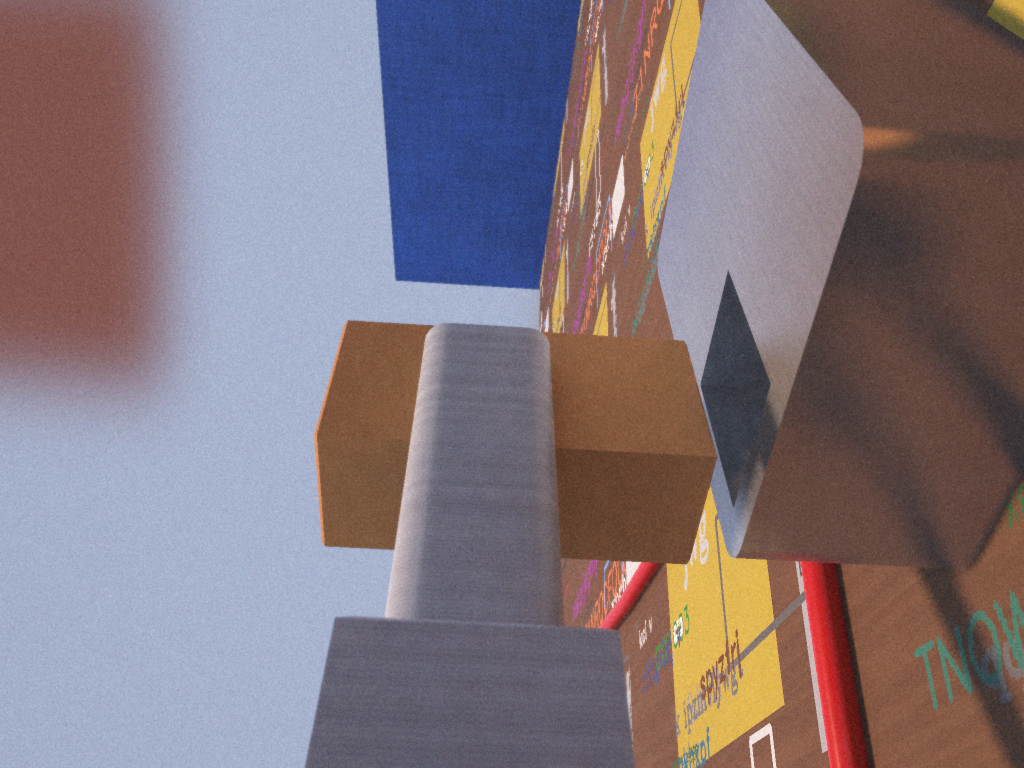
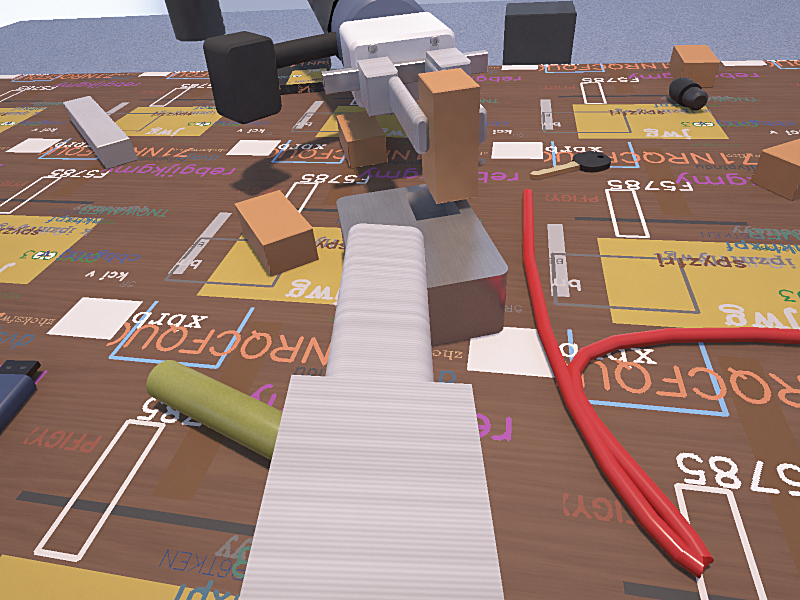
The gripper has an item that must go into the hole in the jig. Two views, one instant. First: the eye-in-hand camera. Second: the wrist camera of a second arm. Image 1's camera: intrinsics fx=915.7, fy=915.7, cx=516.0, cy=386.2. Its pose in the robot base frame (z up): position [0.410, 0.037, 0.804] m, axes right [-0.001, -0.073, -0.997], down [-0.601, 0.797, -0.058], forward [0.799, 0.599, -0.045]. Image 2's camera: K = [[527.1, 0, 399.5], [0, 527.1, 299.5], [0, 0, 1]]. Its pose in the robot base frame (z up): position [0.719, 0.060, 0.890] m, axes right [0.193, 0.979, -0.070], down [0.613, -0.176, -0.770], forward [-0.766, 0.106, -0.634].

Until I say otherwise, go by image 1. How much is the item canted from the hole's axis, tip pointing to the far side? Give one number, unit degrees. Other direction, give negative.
0

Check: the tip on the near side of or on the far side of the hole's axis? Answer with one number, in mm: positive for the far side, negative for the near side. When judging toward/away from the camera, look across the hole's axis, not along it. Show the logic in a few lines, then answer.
Image 1: tip at (688,448), hole at (730,384)
Image 2: tip at (449,188), hole at (431,202)
Let g be the gap along the axis, d the offset away from image 1's camera, and s the offset downward in image 1
s ≈ 9.0 mm
In image 1 it looks 5.1 mm out along the axis: 0.96 g + 0.27 d - 0.01 s = 5.1
In image 2 it looks 8.3 mm across the axis (right is positive): 0.78 d + 0.63 s = 8.3
Solving: g = 4.5 mm, d = 3.4 mm
So: 3.4
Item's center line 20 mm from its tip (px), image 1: (543,440)
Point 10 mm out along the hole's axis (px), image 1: (657,380)
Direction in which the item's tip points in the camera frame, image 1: [1.00, 0.06, 0.05]
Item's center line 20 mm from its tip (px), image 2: (448,146)
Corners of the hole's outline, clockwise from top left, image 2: (404,193), (445,186), (461,213), (416,220)
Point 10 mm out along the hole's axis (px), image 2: (430,183)
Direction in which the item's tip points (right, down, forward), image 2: [0.07, 0.77, 0.63]
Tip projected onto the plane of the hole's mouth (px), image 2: (449,196)
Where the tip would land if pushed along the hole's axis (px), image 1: (720,450)

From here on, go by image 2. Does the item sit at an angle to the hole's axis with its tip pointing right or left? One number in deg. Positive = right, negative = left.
0

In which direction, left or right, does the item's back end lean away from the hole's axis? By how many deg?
0°

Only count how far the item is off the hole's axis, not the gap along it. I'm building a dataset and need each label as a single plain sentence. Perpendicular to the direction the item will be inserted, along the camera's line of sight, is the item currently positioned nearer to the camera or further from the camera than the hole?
It is positioned further from the camera.

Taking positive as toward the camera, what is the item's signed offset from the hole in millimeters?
-5.1 mm
